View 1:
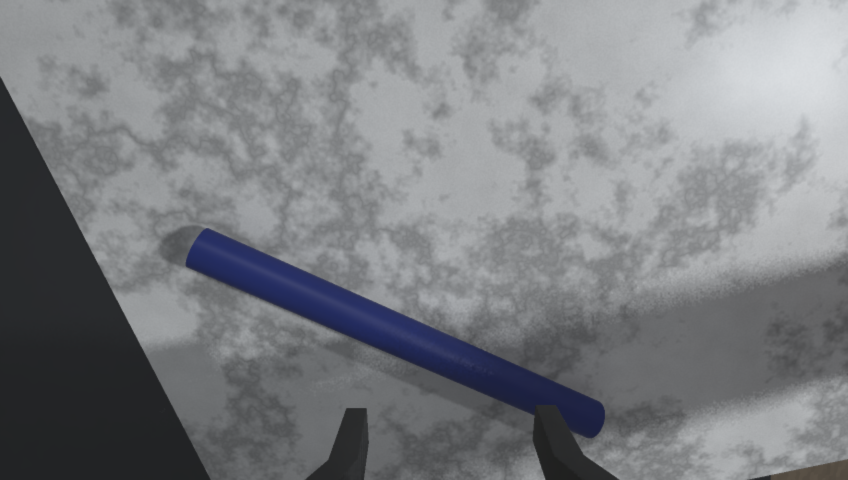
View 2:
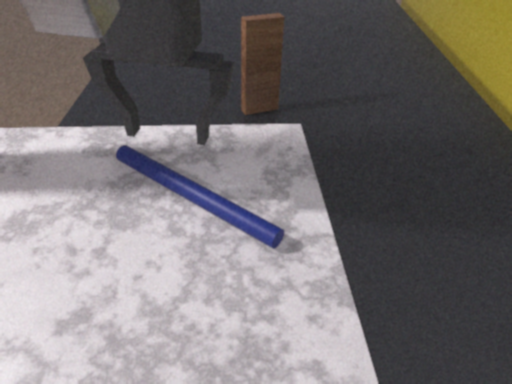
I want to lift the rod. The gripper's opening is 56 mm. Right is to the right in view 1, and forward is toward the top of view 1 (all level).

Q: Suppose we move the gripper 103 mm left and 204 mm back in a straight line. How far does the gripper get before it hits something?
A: About 195 mm
